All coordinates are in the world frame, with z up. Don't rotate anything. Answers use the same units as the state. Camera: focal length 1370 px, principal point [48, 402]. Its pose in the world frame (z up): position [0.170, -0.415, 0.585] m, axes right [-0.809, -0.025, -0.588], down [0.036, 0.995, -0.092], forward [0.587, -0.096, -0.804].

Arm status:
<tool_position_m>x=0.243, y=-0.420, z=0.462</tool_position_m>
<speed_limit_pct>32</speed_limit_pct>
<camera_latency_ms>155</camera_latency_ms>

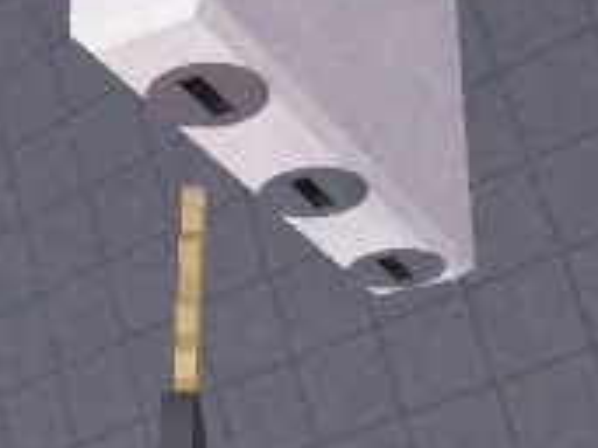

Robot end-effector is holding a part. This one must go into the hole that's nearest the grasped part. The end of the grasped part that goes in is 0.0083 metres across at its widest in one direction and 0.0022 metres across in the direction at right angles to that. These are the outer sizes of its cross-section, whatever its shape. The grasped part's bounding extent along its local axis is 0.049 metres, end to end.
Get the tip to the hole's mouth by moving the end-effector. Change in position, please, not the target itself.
x=0.002, y=-0.013, z=-0.006
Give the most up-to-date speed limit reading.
32%
